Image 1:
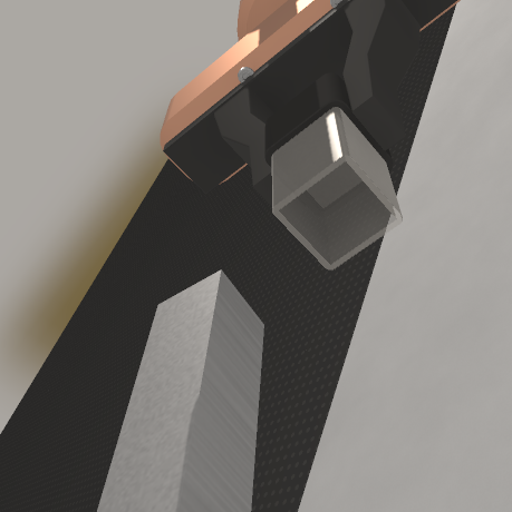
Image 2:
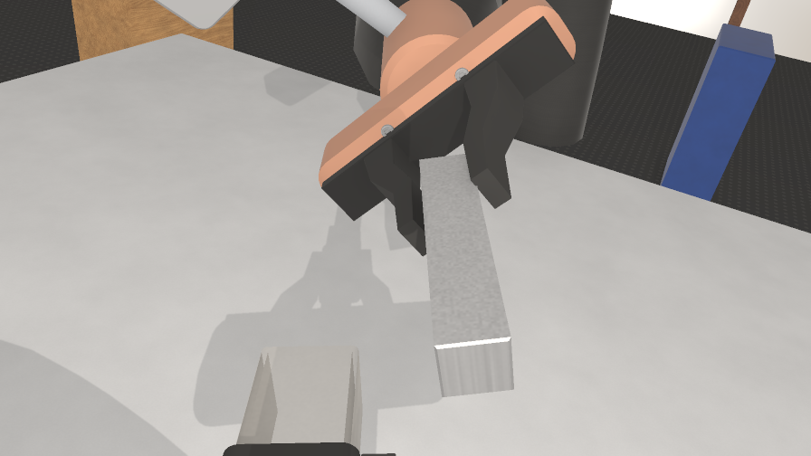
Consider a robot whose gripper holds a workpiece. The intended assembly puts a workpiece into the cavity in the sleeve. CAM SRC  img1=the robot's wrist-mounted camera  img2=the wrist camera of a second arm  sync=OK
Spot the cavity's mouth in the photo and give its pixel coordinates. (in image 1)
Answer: (337, 215)
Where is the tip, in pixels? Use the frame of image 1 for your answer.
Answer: (211, 313)
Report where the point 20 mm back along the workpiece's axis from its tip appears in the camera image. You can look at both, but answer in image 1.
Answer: (200, 375)
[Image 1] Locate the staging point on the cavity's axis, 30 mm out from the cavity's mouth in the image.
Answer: (352, 307)
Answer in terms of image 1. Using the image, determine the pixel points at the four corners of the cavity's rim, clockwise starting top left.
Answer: (278, 210), (345, 161), (396, 219), (330, 264)
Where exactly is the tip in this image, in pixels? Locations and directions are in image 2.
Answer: (475, 370)
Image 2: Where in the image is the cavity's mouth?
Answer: (313, 382)
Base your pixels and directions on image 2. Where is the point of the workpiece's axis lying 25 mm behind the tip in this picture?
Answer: (463, 291)
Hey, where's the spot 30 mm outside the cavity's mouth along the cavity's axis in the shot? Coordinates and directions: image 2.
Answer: (328, 292)
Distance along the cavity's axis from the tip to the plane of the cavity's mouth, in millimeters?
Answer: 2.8 mm
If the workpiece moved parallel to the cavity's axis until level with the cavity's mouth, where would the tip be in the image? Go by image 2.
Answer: (477, 379)
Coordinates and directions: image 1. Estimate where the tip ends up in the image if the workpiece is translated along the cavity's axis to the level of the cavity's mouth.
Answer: (212, 305)
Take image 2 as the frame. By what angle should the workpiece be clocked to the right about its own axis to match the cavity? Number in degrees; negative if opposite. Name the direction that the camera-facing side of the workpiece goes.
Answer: 7.2
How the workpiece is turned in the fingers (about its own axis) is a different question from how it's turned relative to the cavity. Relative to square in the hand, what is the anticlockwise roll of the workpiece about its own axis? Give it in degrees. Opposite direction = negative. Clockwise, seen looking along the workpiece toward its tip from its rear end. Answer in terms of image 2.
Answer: 30.8
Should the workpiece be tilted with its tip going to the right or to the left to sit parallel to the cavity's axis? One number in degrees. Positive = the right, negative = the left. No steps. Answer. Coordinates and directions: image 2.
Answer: -0.5
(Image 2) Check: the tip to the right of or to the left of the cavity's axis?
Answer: Right
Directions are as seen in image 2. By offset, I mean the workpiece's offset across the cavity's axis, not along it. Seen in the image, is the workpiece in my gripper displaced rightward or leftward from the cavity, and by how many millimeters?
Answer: Rightward, 32.5 mm
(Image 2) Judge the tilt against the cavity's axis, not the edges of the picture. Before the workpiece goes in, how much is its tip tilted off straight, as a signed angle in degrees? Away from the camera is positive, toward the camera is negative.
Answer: +3.5°
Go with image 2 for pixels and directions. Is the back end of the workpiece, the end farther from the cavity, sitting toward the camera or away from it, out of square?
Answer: Toward the camera
